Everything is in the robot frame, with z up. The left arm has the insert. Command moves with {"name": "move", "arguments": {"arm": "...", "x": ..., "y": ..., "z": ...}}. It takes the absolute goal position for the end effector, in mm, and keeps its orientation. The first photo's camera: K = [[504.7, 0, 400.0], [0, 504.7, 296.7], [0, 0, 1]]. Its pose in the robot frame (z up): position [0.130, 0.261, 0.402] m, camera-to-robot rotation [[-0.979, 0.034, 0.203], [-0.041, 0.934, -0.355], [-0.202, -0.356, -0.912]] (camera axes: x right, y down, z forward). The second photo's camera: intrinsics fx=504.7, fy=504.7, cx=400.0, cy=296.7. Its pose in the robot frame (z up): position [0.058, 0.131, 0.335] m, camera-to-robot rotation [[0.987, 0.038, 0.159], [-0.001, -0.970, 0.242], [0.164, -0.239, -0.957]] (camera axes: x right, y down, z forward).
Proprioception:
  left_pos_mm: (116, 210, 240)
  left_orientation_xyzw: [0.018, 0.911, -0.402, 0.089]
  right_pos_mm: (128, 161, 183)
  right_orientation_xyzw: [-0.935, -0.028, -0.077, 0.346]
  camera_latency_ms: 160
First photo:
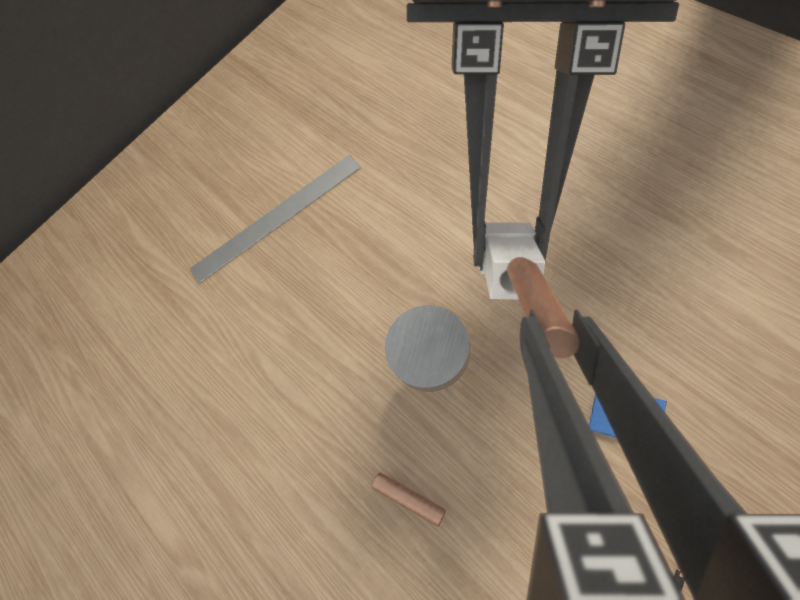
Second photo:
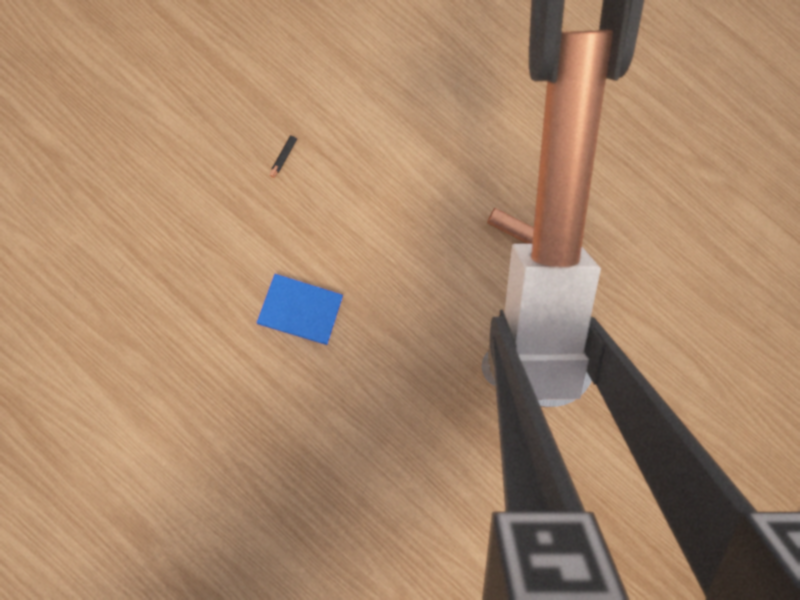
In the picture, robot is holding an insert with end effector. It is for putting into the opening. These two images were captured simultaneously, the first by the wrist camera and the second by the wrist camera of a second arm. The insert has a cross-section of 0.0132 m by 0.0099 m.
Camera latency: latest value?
160 ms
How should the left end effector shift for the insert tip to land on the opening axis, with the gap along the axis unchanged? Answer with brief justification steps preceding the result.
Now at (116, 210, 240)
Move by (2, 4, -4)
x: 116 + 2 = 118
y: 210 + 4 = 214
z: 240 - 4 = 236
Answer: {"name": "move", "arguments": {"arm": "left", "x": 118, "y": 214, "z": 236}}
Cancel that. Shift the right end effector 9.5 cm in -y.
{"name": "move", "arguments": {"arm": "right", "x": 128, "y": 66, "z": 183}}
